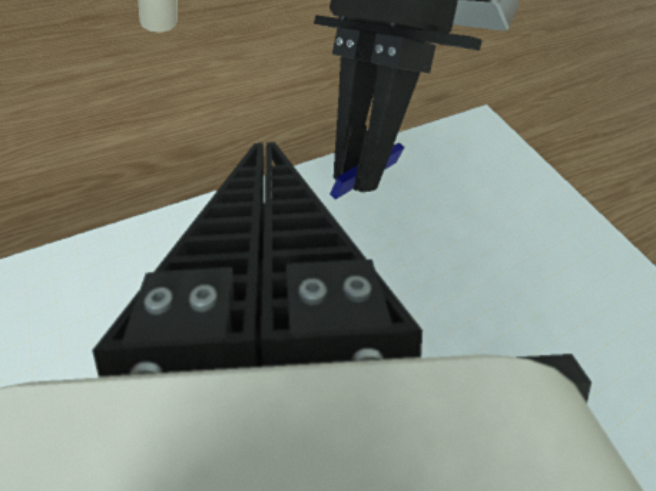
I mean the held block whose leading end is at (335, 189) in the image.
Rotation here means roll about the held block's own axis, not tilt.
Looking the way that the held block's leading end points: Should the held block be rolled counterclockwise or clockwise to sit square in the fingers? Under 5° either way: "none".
clockwise
